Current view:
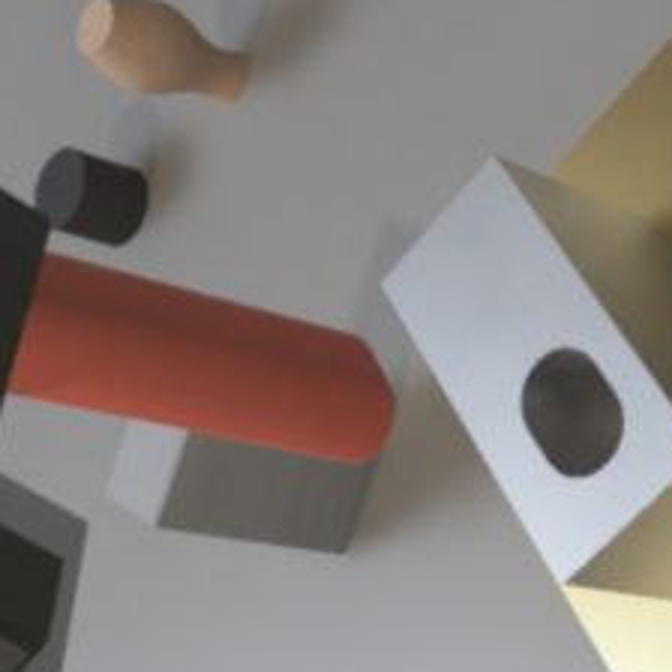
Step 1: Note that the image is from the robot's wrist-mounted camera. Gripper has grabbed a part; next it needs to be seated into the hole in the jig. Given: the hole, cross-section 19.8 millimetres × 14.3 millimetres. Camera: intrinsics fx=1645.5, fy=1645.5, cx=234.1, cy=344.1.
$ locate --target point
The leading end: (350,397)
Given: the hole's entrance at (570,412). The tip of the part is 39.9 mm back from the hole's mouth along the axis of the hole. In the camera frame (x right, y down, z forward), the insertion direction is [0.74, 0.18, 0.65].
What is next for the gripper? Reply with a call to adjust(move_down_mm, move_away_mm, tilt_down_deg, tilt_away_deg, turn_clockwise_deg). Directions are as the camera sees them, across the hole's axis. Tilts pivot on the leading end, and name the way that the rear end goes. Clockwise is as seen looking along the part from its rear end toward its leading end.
adjust(-5.1, -2.2, 0, 0, -1)
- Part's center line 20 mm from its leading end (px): (229,369)
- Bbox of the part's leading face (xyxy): [308, 333, 394, 462]
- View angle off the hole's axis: 38°
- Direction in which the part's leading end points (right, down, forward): [0.74, 0.18, 0.65]
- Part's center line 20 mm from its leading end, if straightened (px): (229,369)
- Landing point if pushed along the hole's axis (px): (549,444)
